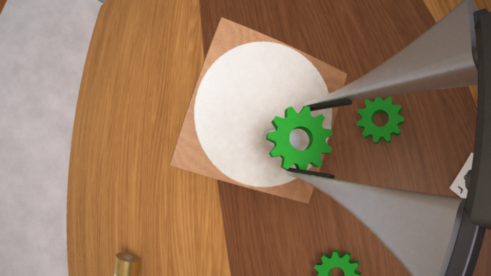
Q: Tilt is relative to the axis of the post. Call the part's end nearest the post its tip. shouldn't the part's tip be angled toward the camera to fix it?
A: yes
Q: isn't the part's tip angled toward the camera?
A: no
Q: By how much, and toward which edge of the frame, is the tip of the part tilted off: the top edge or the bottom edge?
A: 8° toward the bottom edge
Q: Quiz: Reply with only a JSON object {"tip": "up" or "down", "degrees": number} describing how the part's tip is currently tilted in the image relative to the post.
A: {"tip": "down", "degrees": 8}
